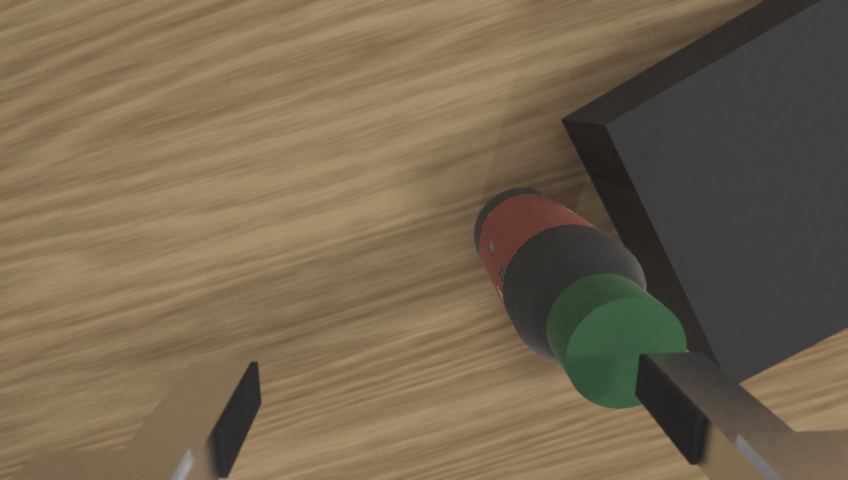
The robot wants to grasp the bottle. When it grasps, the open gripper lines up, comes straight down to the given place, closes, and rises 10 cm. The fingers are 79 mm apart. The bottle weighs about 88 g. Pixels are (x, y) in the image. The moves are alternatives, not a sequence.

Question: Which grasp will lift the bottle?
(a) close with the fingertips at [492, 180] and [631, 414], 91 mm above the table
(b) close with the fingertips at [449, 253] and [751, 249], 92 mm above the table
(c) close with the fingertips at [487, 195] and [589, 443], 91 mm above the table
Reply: (a)

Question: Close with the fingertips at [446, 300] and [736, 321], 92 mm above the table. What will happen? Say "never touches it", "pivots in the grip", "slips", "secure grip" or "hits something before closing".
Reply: secure grip

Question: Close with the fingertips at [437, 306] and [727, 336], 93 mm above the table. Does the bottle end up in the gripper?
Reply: Yes.
